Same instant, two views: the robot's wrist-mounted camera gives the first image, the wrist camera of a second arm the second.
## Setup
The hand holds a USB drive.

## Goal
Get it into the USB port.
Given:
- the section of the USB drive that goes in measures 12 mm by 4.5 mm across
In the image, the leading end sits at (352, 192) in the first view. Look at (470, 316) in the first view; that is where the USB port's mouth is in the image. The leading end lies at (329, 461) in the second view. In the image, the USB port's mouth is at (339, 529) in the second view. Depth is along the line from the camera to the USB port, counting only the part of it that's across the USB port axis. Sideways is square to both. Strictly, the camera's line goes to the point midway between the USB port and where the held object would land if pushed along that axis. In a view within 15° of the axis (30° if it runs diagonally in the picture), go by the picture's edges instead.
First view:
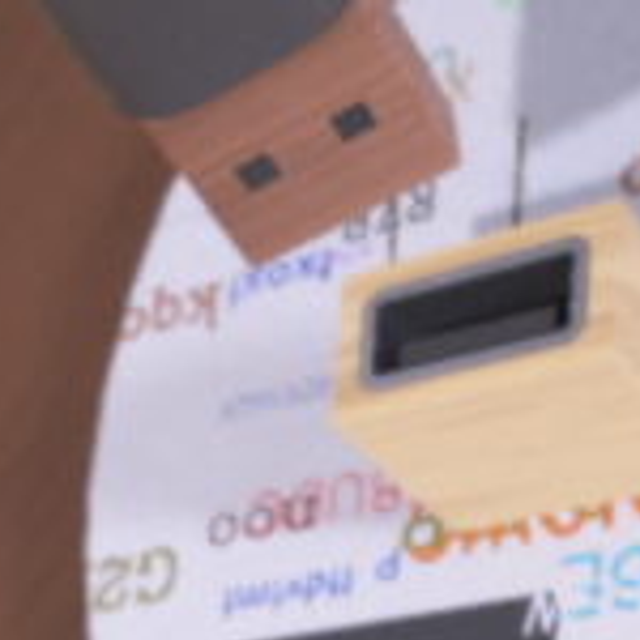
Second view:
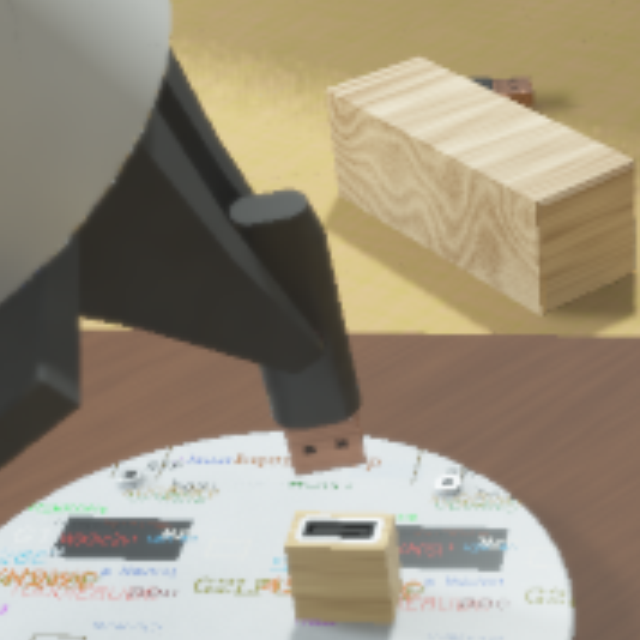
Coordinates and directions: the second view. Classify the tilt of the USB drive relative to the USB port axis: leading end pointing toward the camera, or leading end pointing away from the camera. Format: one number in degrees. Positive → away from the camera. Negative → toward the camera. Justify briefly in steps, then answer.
Leading end at (329, 461)
50 mm back along its center line: (271, 220)
If it were straight, that would be at (291, 184)
The difference has a component of 27.5 px toward the camera
At about 3.14 px/mm, that's 27.5 / 3.14 = 8.8 mm
Its tail end leans asin(8.8 / 50) = 10° that way, so its leading end points away from the camera
Answer: 10
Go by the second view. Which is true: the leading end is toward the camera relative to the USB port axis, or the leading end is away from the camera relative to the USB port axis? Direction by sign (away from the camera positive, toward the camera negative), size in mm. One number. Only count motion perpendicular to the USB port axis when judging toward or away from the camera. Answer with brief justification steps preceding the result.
The second view: leading end at (329, 461), USB port at (339, 529)
The first view: leading end at (352, 192), USB port at (470, 316)
Let g be the gap along the axis, d the offset away from the second view's camera, and s the offset to the right in the second view
s ≈ -0.1 mm
In the second view it looks 11.2 mm out along the axis: 0.8 g + 0.61 d = 11.2
In the first view it looks 8.9 mm out along the axis: 0.64 g - 0.71 d + 0.31 s = 8.9
Solving: g = 14.0 mm, d = 0.0 mm
Answer: 0.0
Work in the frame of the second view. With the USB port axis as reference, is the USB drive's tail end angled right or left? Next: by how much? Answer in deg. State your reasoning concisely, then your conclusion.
Leading end at (329, 461)
50 mm back along its center line: (271, 220)
If it were straight, that would be at (291, 184)
The difference has a component of 24.4 px left
At about 6.95 px/mm, that's 24.4 / 6.95 = 3.5 mm
Its tail end leans asin(3.5 / 50) = 4° that way, so its leading end points right
Answer: Left, 4°
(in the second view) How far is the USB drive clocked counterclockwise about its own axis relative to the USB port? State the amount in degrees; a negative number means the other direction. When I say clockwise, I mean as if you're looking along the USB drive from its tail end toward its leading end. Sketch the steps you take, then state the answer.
Across its leading end, its midline runs from (293, 468) to (366, 454)
Matched to the USB port, that would run from (294, 461) to (365, 461)
So it's rolled about 15° counterclockwise
Answer: 15
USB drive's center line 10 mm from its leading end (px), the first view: (260, 54)
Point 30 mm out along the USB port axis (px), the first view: (183, 18)
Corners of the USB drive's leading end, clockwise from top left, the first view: (247, 215), (455, 107), (464, 167), (252, 275)
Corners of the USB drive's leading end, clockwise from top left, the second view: (292, 458), (364, 445), (367, 464), (295, 478)
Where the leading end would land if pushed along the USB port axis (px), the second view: (339, 529)
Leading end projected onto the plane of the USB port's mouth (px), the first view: (471, 316)
